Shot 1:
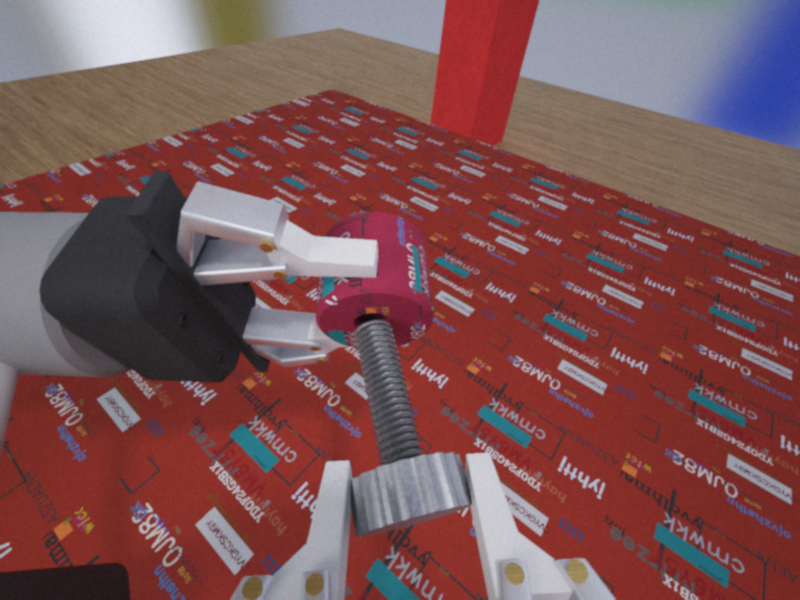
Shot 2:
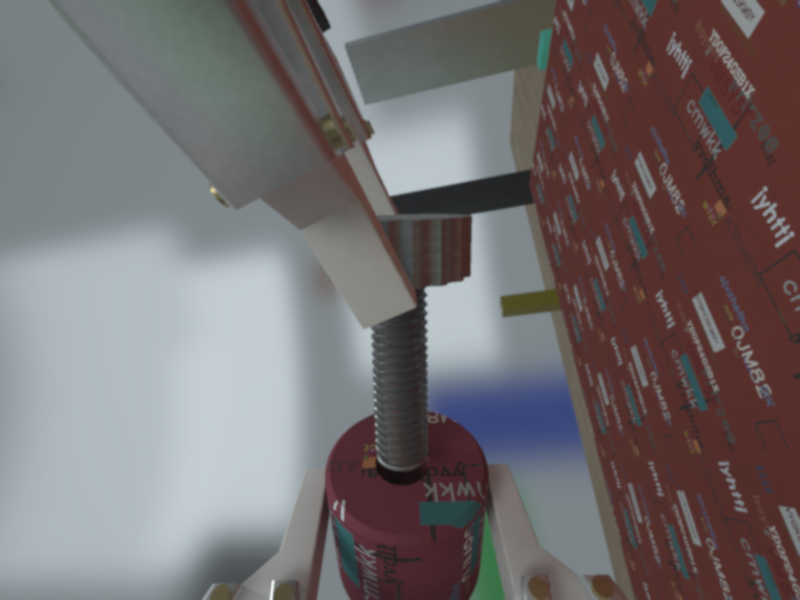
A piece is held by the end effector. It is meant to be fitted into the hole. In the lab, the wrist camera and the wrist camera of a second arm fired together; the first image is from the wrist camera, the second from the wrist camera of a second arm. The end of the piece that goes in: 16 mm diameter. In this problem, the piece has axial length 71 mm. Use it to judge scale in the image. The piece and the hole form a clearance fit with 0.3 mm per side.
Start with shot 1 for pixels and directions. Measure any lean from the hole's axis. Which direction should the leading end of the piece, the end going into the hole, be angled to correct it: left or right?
right
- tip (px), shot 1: (373, 329)
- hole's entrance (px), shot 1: (372, 323)
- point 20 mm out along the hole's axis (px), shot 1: (373, 367)
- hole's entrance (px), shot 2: (402, 461)
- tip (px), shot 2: (402, 454)
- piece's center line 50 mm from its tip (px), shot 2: (398, 294)
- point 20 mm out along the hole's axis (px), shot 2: (400, 411)
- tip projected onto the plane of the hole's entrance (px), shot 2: (402, 461)
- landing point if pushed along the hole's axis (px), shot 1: (373, 323)
